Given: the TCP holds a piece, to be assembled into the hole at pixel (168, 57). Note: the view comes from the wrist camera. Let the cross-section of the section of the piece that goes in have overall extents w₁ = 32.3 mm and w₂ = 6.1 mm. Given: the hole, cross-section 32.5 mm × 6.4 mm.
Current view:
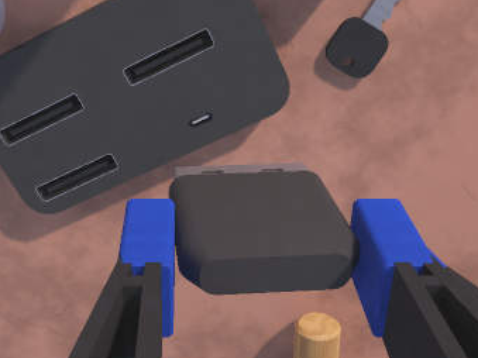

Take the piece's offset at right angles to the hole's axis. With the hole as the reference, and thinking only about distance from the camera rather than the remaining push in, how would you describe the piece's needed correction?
Closer to the camera

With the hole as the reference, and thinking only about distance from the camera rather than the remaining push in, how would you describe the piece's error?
Further from the camera than the target

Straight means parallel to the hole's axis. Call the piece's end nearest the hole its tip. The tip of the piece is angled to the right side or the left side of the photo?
It is angled to the left side.

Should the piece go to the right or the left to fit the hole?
It should go to the left.

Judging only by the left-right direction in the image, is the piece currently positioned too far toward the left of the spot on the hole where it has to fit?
No

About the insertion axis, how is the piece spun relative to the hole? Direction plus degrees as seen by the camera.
CW 26.7°
